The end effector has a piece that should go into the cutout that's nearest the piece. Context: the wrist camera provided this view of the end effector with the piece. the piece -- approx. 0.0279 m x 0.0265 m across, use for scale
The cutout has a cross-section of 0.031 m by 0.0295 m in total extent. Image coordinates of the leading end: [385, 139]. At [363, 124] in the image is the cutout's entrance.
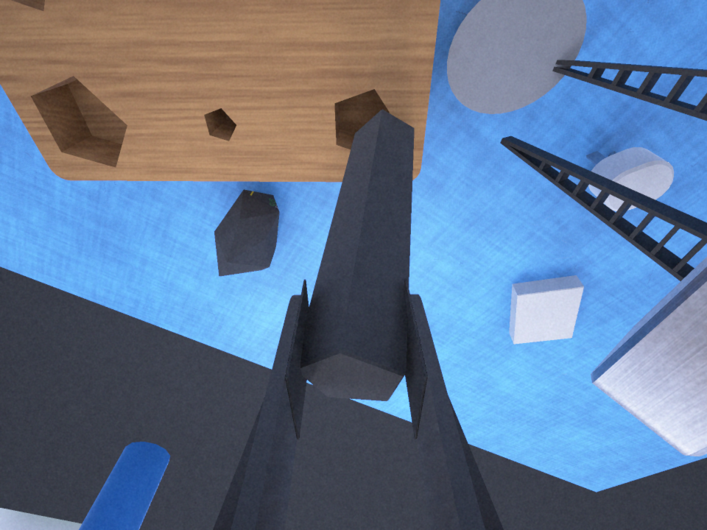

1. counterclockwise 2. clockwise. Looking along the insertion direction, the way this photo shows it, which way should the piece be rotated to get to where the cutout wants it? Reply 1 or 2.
2
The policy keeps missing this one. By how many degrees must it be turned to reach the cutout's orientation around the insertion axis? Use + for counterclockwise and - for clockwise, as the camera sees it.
-25.4°
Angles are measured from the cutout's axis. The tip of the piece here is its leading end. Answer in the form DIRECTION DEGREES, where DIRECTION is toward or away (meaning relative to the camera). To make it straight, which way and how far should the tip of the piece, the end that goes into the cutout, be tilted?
away 8.7
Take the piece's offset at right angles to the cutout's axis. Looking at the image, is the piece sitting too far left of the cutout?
No
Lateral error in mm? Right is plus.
10.4 mm
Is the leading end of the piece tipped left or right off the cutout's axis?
right
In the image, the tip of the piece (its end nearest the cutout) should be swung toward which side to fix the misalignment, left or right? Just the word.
left
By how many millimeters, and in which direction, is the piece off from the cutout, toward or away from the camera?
6.3 mm away from the camera
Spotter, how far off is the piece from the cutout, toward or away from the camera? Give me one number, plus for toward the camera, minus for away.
-6.3 mm
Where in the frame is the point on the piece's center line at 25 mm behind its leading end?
[381, 167]
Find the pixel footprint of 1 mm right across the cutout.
2.1
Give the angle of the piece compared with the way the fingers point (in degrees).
15.2
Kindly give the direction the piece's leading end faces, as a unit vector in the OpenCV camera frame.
[0.14, -0.74, 0.66]
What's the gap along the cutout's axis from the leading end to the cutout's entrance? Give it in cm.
0.27 cm
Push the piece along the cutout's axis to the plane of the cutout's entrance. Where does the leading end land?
[385, 137]
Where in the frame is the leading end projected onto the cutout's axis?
[362, 126]
